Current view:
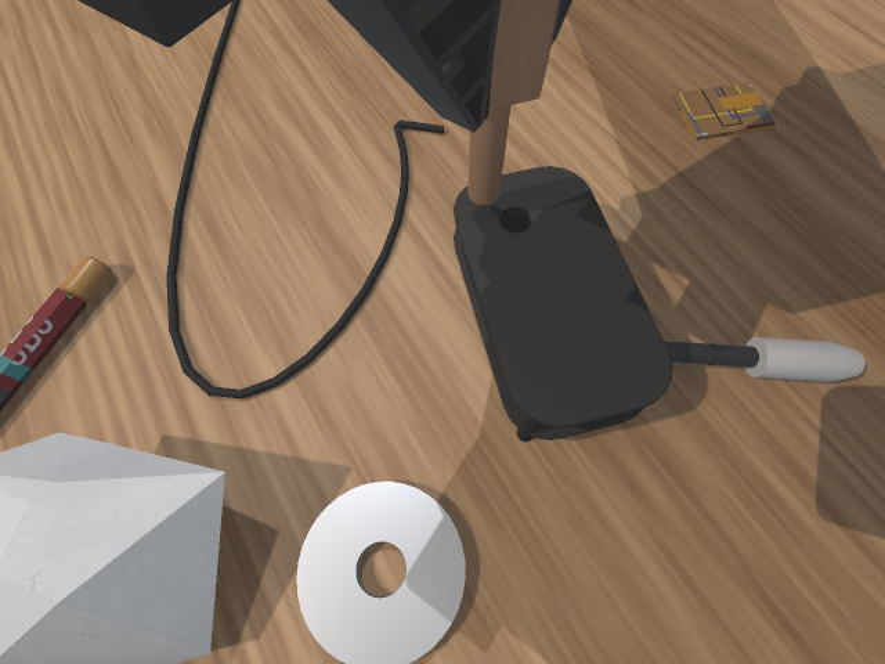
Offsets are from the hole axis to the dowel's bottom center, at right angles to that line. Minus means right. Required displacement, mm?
-9.9 mm

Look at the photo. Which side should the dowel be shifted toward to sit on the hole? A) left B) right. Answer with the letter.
B

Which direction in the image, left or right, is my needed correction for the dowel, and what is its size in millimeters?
Right, 9.9 mm

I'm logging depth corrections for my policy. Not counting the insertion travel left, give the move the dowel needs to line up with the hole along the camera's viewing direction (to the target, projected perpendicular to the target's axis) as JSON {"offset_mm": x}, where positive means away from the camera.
{"offset_mm": -2.2}

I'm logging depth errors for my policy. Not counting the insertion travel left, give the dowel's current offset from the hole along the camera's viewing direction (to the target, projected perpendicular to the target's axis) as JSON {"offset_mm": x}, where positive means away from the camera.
{"offset_mm": 2.2}
